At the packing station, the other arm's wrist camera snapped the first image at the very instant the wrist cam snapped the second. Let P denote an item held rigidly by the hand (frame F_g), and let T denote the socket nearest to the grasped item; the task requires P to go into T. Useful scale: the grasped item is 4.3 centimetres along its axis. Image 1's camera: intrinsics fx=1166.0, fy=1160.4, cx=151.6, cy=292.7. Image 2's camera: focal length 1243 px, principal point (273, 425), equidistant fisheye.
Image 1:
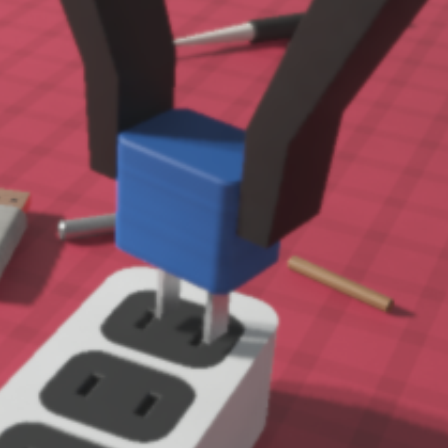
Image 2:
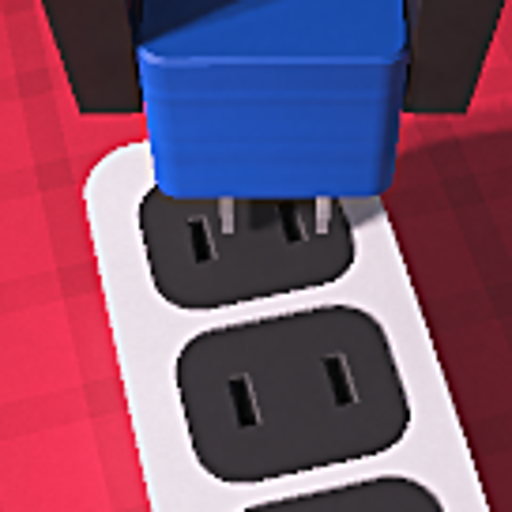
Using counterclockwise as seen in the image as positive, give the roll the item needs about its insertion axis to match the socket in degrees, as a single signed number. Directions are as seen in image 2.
14
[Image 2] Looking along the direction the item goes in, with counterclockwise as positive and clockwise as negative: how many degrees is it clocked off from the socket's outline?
-14°
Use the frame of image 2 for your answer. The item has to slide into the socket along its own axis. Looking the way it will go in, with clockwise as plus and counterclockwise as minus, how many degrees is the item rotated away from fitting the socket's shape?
+14°
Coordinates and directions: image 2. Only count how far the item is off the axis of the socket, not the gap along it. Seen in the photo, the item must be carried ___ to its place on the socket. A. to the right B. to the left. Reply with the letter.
B
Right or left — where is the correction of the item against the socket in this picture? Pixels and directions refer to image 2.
Left
